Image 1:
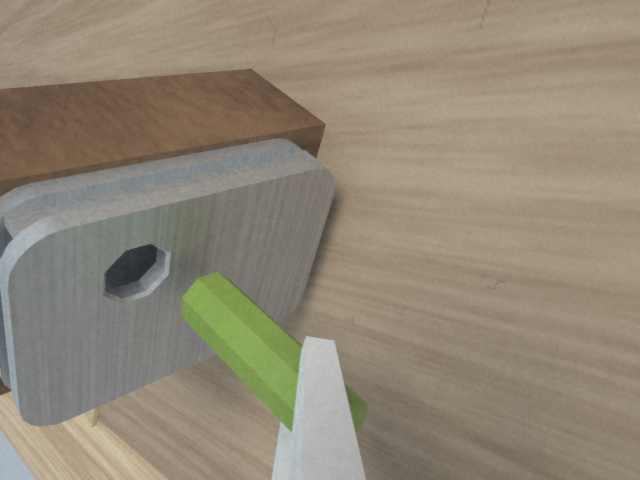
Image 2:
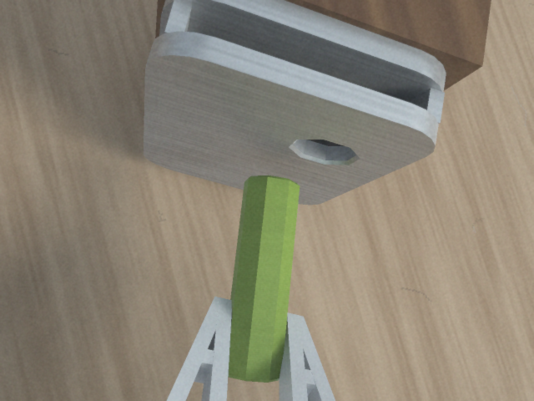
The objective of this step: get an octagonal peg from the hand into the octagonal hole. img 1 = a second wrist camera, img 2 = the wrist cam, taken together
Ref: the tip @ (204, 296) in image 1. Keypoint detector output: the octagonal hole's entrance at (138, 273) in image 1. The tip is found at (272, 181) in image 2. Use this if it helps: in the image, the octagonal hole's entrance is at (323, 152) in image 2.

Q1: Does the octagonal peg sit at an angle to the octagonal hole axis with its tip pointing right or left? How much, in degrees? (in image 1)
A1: Left, 4 degrees

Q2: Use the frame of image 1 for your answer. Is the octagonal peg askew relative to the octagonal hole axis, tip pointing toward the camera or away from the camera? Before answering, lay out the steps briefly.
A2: Tip at (204, 296)
30 mm back along its center line: (291, 380)
If it were straight, that would be at (287, 392)
The difference has a component of 5.6 px toward the camera
At about 2.0 px/mm, that's 5.6 / 2.0 = 2.8 mm
Its tail end leans asin(2.8 / 30) = 5° that way, so its tip points away from the camera
Answer: Away

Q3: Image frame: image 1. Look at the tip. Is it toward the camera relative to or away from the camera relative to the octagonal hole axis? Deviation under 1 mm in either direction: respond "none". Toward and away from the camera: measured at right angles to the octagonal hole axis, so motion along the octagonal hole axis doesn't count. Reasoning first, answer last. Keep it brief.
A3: Image 1: tip at (204, 296), octagonal hole at (138, 273)
Image 2: tip at (272, 181), octagonal hole at (323, 152)
Let g be the gap along the axis, d the offset away from image 1's camera, and s the offset to the right in image 1
s ≈ 7.7 mm
In image 1 it looks 12.5 mm out along the axis: 0.77 g + 0.64 d - 0.03 s = 12.5
In image 2 it looks -10.7 mm across the axis (right is positive): -0.97 d + 0.24 s = -10.7
Solving: g = 5.8 mm, d = 12.9 mm
Answer: Away

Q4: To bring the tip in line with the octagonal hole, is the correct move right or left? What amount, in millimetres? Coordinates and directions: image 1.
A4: Left, 7.7 mm
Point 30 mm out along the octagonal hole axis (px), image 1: (219, 376)
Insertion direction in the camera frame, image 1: [-0.64, -0.58, 0.50]
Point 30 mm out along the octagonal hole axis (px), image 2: (296, 289)
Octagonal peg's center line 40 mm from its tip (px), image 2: (253, 355)
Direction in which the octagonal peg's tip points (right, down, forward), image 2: [0.11, -0.98, 0.19]
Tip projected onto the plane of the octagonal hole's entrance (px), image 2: (277, 158)
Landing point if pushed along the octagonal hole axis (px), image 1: (190, 279)
